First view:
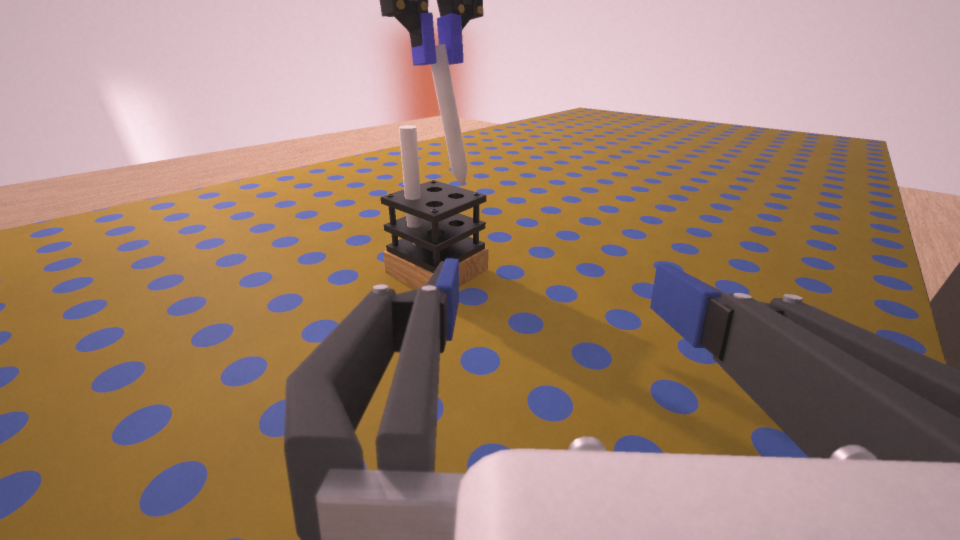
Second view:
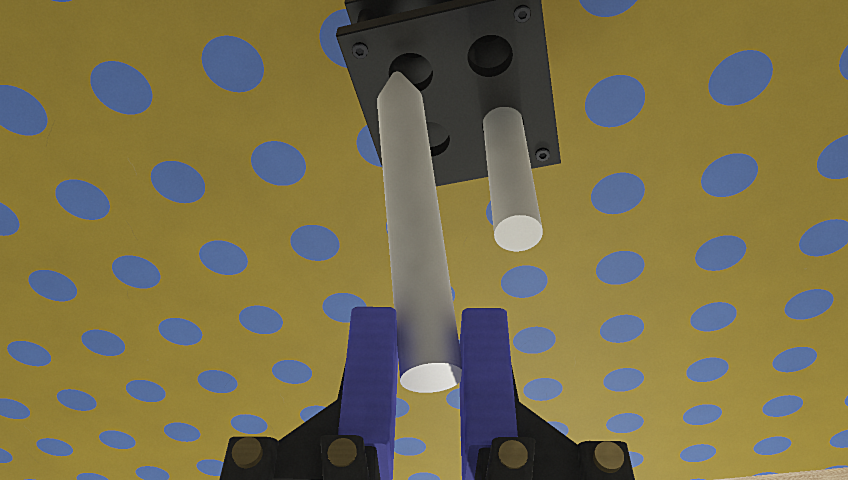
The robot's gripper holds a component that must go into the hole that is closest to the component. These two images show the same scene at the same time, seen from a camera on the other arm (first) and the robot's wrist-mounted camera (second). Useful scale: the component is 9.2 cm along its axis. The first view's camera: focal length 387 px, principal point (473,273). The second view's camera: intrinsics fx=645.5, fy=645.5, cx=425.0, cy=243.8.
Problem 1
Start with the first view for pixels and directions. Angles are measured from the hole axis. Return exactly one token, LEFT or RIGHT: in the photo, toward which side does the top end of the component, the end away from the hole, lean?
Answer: LEFT
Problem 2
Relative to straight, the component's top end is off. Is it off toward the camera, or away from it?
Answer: away
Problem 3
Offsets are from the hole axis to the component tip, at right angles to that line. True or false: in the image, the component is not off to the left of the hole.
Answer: True
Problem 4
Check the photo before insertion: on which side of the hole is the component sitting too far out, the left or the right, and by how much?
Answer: The right, 5 mm
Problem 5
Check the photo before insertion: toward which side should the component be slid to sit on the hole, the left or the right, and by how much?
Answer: The left, 5 mm
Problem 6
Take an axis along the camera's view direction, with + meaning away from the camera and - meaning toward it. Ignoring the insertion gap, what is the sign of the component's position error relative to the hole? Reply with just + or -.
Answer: -
